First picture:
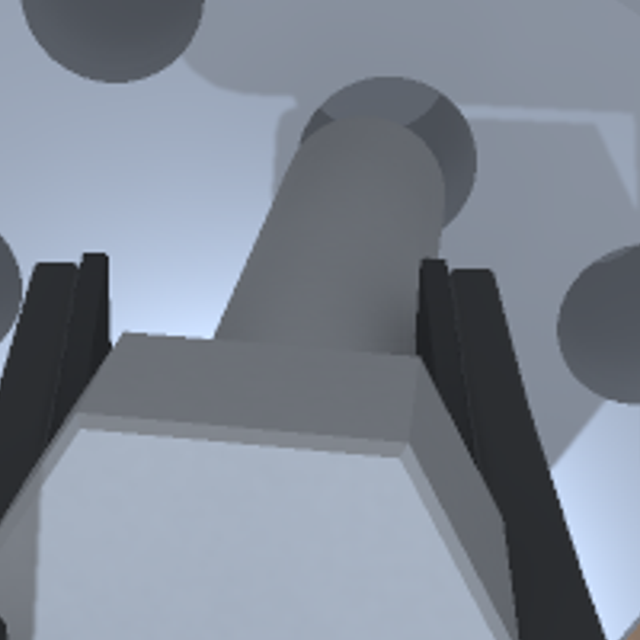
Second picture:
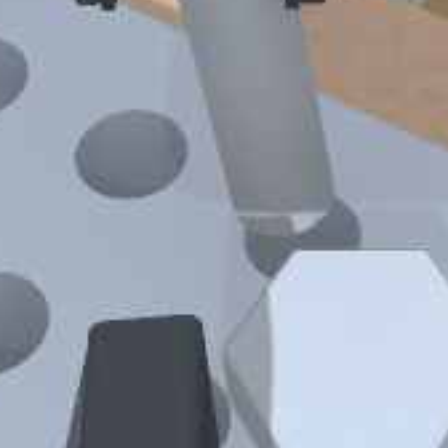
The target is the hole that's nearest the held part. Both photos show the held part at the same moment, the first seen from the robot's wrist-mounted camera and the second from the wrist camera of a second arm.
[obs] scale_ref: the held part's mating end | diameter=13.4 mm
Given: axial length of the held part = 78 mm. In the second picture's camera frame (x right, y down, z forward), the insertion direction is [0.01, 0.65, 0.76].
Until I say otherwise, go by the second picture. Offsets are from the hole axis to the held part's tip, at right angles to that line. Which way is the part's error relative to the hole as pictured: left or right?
Left

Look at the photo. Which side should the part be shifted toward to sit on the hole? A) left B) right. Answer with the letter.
B

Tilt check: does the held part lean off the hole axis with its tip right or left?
right

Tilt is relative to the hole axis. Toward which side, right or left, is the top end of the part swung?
left

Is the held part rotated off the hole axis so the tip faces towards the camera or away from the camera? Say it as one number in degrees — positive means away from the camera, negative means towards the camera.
-3

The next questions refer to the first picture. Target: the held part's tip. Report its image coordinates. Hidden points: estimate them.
(364, 194)

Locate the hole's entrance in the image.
(386, 164)

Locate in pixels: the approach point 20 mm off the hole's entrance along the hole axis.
(394, 240)

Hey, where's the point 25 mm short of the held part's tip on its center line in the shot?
(337, 291)

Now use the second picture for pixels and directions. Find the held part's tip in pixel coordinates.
(283, 194)

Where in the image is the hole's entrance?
(302, 236)

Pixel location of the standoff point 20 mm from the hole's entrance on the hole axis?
(296, 144)

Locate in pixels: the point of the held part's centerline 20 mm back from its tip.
(260, 92)

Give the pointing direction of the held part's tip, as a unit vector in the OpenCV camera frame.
[0.10, 0.67, 0.73]

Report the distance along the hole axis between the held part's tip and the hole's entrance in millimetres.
9.3 mm

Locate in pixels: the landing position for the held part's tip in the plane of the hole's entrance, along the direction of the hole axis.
(286, 235)

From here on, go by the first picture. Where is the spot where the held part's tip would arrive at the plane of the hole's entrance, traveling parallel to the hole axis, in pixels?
(362, 162)
